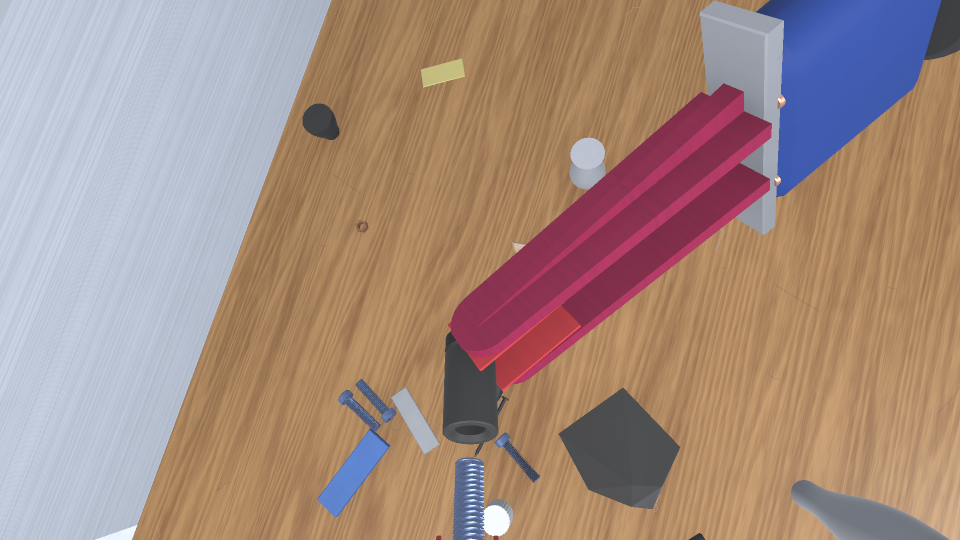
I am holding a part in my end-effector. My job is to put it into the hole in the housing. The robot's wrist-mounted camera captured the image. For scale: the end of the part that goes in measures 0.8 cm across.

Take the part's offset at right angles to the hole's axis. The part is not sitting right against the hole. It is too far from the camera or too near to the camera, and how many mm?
Too near to the camera, by 4 mm.
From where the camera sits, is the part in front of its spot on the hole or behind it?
in front
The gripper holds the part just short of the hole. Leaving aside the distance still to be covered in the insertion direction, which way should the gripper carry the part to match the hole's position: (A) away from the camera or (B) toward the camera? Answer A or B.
A
